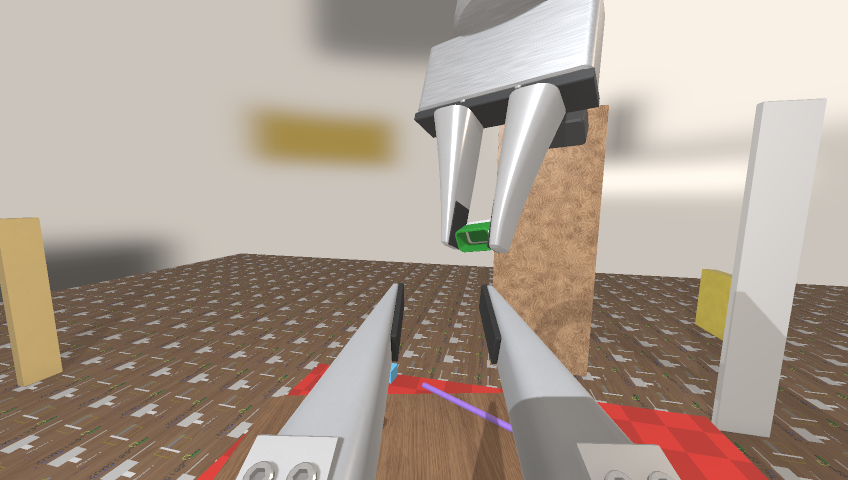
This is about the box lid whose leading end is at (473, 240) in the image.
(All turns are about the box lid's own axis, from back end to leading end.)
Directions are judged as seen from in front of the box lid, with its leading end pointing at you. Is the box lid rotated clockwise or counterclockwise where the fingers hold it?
counterclockwise
